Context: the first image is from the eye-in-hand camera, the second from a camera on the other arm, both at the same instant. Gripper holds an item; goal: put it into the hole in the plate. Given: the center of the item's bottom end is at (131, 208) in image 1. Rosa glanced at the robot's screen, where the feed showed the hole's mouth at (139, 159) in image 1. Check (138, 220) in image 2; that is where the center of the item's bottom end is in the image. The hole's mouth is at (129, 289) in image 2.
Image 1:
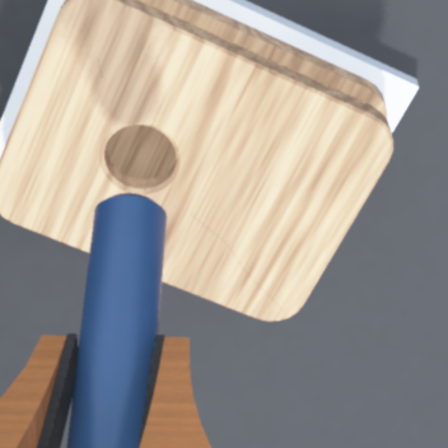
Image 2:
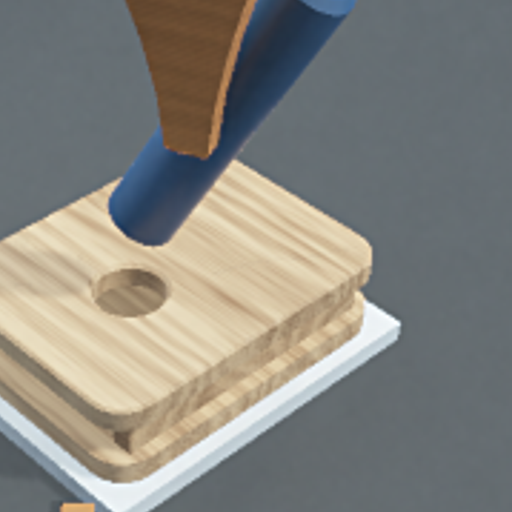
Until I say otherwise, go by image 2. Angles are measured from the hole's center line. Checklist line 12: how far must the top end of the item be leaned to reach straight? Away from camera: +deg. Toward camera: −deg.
13°

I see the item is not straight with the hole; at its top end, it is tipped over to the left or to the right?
It is tipped to the right.

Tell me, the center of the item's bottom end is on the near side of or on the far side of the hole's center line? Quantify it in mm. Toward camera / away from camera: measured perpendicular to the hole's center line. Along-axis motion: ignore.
near side, 0.5 mm

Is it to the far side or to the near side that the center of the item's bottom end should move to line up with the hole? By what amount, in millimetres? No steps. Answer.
far side, 0.5 mm

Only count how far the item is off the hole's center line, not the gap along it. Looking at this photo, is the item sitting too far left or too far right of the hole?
It's sitting too far right.
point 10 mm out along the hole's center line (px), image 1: (131, 194)
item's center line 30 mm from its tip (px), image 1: (109, 430)
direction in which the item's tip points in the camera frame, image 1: [0.02, -0.86, 0.52]
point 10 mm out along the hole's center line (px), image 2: (129, 227)
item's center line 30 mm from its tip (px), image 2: (258, 58)
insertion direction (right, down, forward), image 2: [-0.01, 0.73, 0.68]
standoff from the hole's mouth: 11.4 mm
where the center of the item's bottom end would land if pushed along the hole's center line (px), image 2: (138, 291)
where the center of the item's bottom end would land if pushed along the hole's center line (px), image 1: (140, 167)

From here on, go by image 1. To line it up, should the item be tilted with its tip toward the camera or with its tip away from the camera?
Tilt it 28° with its tip away from the camera.

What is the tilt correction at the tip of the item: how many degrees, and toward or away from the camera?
28° away from the camera
